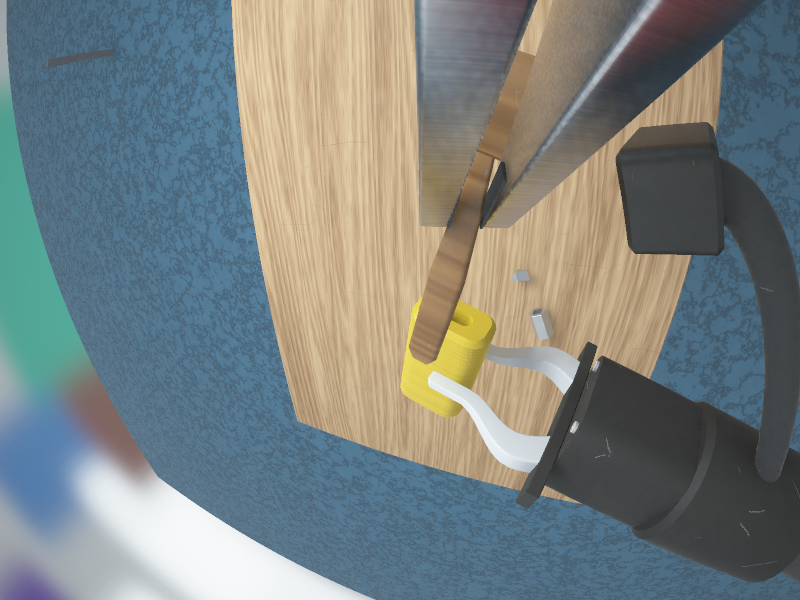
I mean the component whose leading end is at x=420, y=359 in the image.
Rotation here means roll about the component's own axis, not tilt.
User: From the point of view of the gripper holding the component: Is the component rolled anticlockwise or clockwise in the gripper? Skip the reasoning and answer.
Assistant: clockwise
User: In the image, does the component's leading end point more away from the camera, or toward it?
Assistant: away
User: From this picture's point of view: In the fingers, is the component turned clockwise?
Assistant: yes
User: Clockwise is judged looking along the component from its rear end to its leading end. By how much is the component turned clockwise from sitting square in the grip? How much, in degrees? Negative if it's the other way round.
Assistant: 30
